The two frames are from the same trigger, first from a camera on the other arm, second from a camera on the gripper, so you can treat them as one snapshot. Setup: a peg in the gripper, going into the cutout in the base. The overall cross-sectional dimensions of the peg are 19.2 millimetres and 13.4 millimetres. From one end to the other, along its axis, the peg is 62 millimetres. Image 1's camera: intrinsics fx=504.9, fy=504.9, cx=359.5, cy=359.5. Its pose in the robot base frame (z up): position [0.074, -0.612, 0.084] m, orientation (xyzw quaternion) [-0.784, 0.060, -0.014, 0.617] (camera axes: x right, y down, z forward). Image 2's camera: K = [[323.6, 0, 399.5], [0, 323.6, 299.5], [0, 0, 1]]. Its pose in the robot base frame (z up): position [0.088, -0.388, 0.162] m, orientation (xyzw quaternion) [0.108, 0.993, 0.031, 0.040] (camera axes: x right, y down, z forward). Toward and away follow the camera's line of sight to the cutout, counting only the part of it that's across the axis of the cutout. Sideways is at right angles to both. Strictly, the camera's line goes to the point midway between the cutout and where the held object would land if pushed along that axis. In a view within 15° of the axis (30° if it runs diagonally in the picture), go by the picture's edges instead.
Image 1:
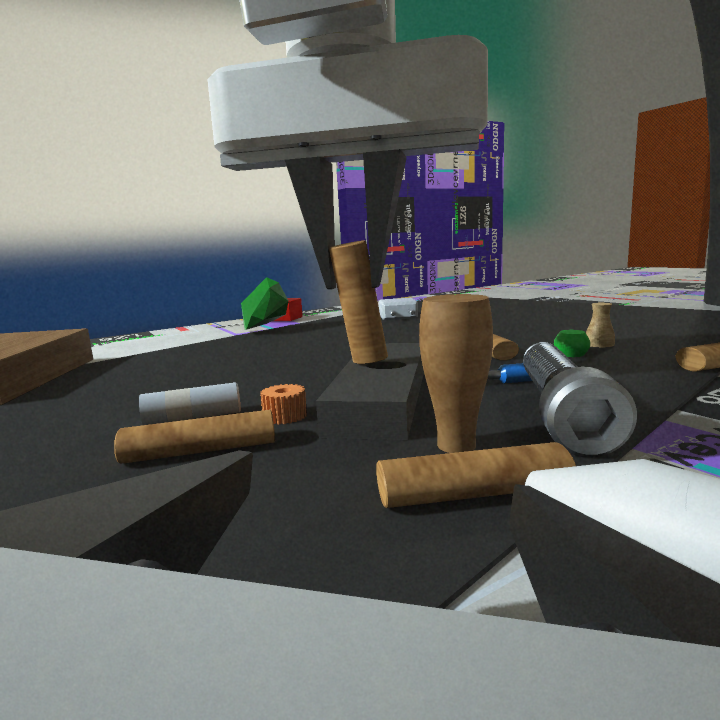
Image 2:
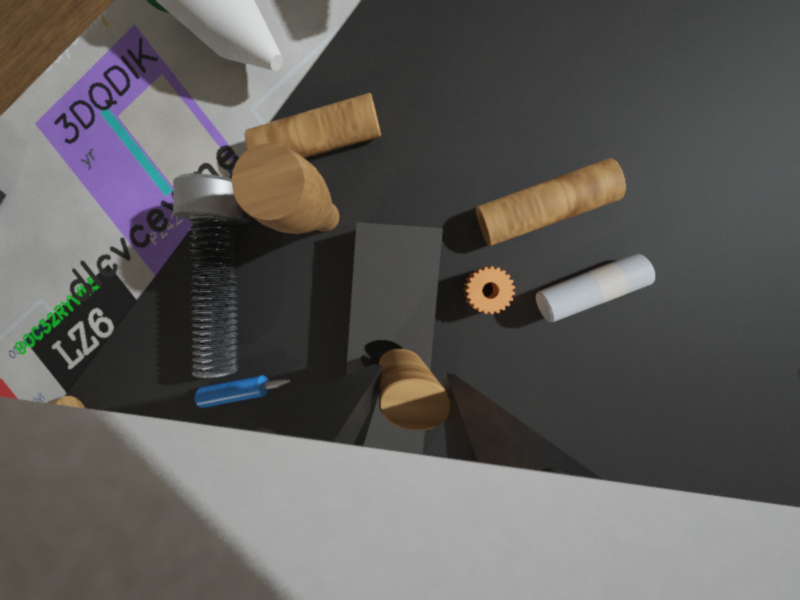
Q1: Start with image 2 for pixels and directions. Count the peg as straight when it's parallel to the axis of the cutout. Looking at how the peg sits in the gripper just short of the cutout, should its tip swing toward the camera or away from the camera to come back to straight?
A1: Its tip should swing 8° toward the camera.
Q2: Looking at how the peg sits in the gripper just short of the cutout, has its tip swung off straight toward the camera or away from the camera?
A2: Its tip has swung 8° away from the camera.
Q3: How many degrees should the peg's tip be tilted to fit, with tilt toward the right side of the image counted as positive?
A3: 5°
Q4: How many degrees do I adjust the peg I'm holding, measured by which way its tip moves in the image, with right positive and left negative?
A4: 5°
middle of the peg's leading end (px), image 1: (370, 359)
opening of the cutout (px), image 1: (385, 365)
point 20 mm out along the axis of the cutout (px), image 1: (384, 327)
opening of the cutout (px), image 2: (383, 357)
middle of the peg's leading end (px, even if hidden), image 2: (400, 363)
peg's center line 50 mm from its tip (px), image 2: (411, 393)
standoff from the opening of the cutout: 3 mm
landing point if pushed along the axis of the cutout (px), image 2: (401, 362)
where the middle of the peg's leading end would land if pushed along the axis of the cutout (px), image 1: (370, 364)
